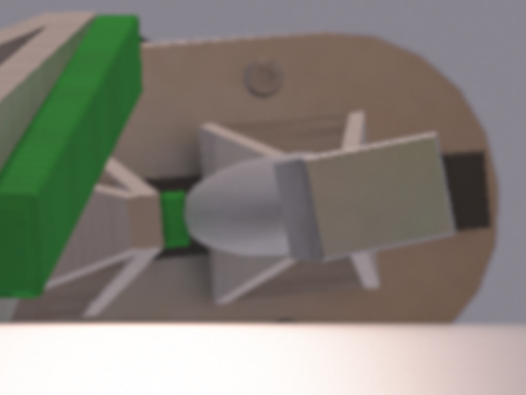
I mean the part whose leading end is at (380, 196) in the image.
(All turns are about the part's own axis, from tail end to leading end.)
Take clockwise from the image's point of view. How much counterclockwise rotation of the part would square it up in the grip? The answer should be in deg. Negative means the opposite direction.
-6
